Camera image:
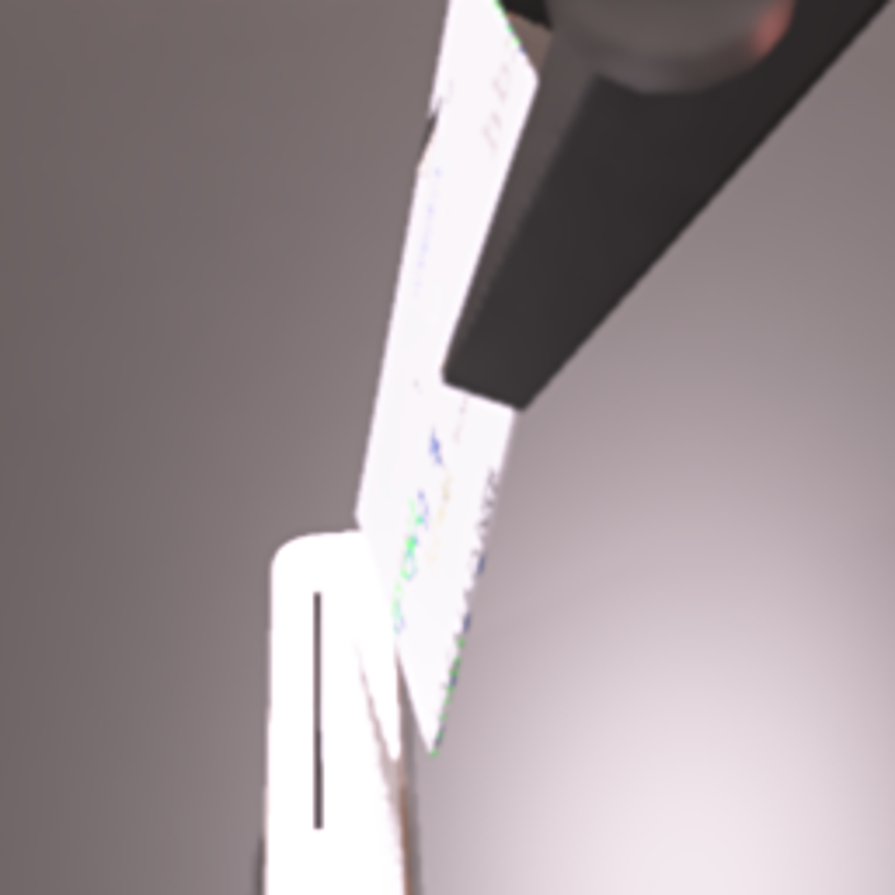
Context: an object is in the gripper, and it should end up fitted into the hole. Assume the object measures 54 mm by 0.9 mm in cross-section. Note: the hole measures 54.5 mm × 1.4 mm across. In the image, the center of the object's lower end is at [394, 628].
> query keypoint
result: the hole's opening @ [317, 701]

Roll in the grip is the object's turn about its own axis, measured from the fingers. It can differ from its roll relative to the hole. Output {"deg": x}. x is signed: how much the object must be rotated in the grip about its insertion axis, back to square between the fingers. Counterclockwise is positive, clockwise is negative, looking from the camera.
{"deg": -10}

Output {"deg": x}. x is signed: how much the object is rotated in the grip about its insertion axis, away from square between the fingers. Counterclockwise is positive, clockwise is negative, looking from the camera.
{"deg": 10}

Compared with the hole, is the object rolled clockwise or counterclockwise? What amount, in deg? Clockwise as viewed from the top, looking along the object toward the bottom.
counterclockwise, 10 degrees

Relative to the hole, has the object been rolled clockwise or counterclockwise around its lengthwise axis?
counterclockwise

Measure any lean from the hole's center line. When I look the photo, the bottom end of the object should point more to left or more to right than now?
right

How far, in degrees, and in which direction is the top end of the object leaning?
15° to the right
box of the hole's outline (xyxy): [312, 592, 323, 825]
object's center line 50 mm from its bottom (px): [458, 321]
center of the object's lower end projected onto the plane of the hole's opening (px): [402, 694]
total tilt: 15 degrees
